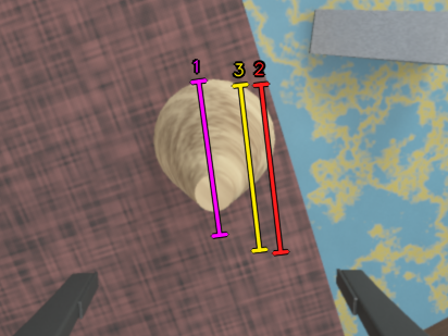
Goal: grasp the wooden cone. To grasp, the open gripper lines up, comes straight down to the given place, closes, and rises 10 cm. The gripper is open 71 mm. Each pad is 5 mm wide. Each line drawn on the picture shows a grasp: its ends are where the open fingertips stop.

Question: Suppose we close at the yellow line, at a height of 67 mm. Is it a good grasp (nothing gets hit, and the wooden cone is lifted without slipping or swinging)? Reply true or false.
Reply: false
